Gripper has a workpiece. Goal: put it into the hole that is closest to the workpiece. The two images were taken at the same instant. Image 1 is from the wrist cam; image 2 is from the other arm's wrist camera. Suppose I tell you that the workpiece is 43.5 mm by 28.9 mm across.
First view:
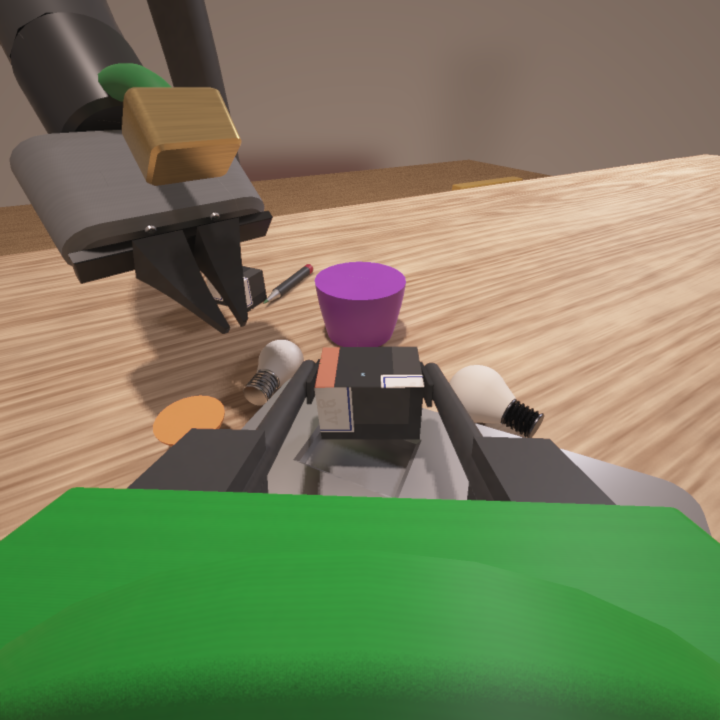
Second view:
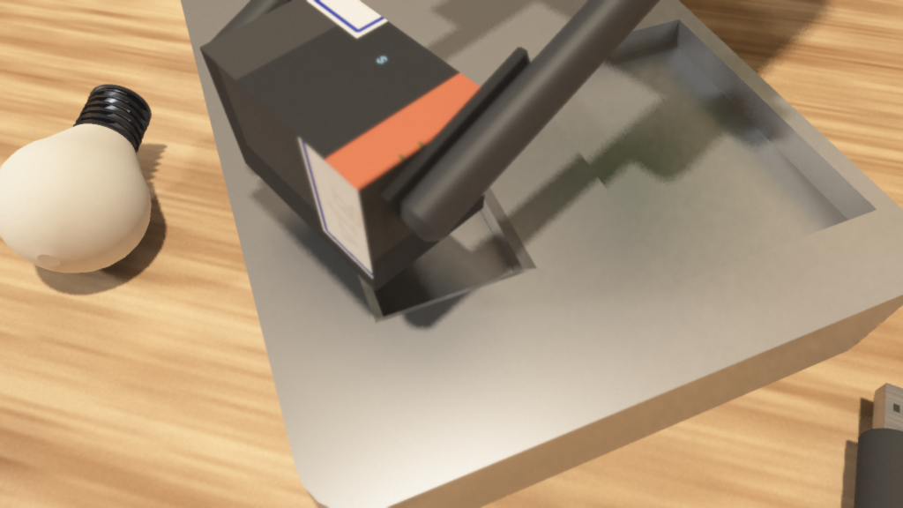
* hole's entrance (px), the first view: (359, 449)
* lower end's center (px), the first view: (370, 416)
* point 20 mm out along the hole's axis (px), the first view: (359, 419)
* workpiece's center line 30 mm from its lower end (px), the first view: (369, 366)
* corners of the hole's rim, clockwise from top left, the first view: (331, 413), (416, 441), (394, 495), (299, 458)
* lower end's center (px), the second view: (361, 185)
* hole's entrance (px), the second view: (417, 207)
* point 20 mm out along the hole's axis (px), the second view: (412, 144)
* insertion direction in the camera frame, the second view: [0.00, 0.58, 0.81]
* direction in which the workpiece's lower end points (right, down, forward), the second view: [-0.02, 0.55, 0.84]
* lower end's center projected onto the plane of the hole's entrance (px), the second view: (367, 219)
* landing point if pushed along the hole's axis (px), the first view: (370, 433)

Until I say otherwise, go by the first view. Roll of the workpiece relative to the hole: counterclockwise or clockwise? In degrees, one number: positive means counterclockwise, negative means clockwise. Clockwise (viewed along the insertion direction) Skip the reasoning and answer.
+22

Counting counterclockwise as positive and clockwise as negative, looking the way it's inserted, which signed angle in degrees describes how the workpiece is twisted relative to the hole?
22°

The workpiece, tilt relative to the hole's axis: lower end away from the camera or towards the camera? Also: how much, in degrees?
towards, 1°

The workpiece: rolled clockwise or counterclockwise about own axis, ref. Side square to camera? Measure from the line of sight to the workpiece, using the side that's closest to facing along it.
clockwise

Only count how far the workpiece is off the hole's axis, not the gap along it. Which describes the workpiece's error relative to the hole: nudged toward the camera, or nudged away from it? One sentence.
It's nudged away from the camera.

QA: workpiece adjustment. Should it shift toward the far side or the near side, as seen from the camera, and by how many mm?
Near side, 10.4 mm

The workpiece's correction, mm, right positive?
-5.2 mm

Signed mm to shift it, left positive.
5.2 mm

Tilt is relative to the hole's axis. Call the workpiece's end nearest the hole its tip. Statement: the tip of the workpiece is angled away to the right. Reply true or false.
true

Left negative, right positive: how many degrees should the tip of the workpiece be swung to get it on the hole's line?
-2°

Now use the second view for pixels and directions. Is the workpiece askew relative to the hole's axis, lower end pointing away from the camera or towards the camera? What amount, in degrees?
away, 2°
